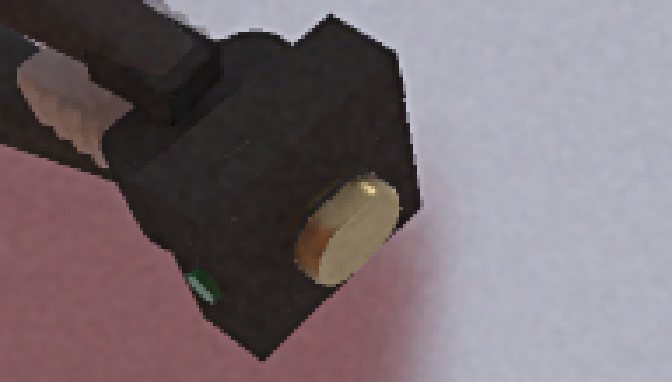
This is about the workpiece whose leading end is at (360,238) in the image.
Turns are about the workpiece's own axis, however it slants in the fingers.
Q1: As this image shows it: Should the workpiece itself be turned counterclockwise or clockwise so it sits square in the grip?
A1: clockwise

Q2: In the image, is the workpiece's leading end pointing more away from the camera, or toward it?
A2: toward
